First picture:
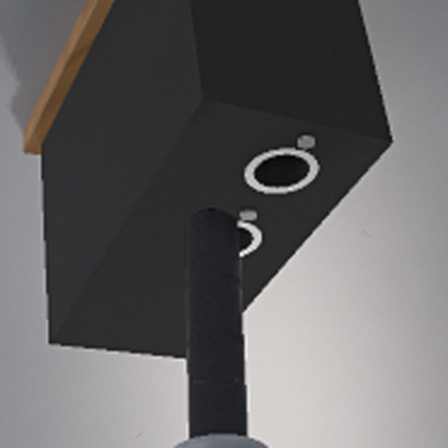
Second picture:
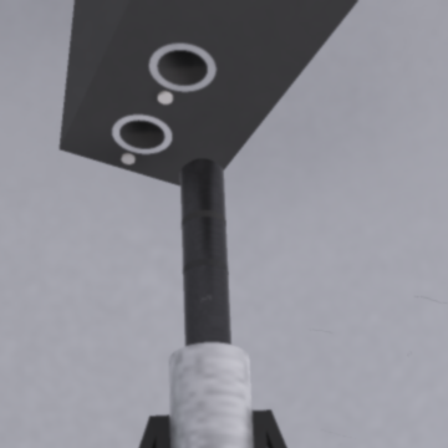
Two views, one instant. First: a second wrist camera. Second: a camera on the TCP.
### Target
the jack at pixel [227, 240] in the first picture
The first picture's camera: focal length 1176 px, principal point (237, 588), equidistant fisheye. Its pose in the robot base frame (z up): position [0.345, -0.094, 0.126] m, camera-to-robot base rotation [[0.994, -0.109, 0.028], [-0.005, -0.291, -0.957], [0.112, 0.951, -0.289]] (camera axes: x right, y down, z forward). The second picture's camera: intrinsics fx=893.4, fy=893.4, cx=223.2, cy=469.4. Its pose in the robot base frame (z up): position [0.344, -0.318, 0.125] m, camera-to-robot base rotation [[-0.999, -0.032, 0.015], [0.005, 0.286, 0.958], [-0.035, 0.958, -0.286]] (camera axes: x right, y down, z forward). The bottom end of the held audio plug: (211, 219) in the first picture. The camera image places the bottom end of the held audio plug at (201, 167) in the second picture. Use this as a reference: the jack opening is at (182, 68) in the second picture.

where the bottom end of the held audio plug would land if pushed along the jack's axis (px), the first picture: (206, 180)
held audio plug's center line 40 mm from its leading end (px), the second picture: (211, 430)
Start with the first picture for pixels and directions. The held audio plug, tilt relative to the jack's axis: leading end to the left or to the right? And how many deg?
right, 4 degrees
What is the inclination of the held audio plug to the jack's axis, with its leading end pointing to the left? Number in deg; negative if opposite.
-4
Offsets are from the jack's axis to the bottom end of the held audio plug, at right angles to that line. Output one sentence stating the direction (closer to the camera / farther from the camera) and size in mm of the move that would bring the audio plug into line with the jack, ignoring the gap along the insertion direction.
Move it 13.4 mm farther from the camera.
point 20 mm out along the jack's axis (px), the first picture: (245, 377)
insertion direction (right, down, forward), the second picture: [0.04, -0.96, 0.29]
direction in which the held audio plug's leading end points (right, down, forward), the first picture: [-0.04, -0.96, 0.29]
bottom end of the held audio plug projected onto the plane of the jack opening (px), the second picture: (203, 134)
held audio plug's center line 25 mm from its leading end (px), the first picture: (217, 412)
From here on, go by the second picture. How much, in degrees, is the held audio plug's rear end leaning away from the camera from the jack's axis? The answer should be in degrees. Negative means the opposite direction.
0
